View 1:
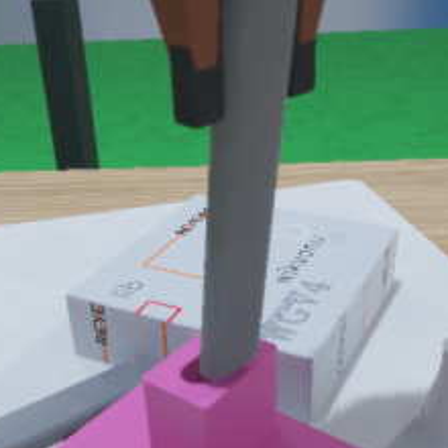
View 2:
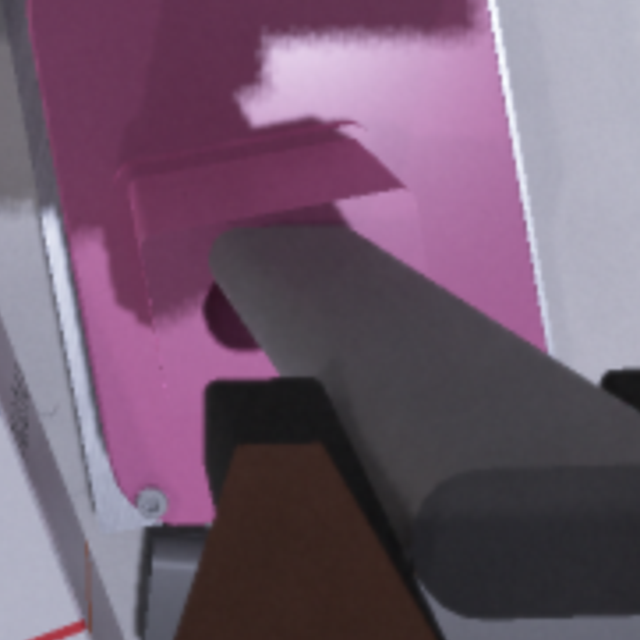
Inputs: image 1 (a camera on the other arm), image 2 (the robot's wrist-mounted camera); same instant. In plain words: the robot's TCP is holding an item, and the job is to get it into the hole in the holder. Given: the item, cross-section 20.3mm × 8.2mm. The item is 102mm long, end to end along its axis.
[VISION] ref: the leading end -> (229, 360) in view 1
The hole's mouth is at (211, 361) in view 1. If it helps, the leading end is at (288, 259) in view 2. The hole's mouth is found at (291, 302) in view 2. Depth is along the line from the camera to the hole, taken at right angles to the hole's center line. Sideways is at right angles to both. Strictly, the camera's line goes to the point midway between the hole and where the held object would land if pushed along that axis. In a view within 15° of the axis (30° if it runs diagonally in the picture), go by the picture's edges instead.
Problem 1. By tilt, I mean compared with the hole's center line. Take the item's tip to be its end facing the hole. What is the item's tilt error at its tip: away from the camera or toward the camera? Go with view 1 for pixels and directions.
The tip is off by 6° away from the camera.
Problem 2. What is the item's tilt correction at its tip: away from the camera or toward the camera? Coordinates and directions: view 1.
The tip needs 6° toward the camera.
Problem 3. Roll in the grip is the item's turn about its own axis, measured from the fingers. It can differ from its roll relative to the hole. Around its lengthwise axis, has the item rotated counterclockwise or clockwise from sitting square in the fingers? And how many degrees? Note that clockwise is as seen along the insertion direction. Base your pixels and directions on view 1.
0 degrees
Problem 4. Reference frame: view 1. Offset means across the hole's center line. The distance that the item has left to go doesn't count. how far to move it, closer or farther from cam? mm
farther, 4.3 mm
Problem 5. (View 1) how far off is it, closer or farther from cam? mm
closer, 4.3 mm
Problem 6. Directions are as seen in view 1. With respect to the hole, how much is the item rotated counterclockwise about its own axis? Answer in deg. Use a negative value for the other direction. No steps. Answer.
-9
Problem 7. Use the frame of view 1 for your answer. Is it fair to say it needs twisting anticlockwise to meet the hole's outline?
Yes
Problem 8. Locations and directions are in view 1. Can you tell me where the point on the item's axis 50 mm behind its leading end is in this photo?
(241, 207)
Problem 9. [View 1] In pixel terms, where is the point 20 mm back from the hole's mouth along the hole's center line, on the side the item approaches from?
(208, 303)
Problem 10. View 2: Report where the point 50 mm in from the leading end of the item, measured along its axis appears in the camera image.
(379, 343)
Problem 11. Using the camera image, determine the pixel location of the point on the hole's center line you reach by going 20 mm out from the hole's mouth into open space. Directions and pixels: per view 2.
(320, 357)
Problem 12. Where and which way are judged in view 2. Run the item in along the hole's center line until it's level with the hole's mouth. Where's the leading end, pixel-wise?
(284, 251)
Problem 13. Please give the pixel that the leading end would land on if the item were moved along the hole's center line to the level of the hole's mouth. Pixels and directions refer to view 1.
(229, 369)
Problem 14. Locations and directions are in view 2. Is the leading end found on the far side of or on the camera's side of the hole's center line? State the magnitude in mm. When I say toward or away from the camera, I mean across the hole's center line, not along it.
camera's side, 6.3 mm
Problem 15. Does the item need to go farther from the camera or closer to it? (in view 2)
Farther from the camera, by 6.3 mm.
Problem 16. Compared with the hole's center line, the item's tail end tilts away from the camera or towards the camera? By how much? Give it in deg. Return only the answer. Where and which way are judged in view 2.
towards, 7 degrees
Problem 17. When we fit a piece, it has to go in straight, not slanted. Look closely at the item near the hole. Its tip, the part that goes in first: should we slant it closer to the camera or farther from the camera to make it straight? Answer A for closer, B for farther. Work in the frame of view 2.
A
